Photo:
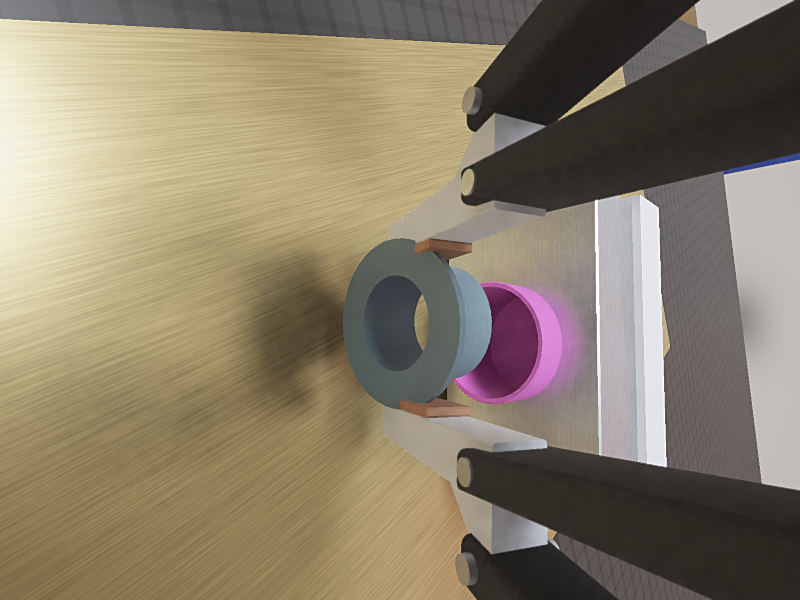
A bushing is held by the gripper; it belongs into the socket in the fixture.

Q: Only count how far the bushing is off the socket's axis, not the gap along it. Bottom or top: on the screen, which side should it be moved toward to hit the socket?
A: bottom
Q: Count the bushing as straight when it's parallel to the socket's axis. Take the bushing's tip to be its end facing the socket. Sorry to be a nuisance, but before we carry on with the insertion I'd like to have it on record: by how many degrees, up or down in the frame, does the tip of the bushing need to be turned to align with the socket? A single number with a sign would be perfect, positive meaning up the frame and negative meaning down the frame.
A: -4°
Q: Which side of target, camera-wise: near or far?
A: Near.
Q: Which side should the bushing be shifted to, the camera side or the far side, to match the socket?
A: The far side, 2 mm.
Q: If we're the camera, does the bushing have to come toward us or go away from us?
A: away from us
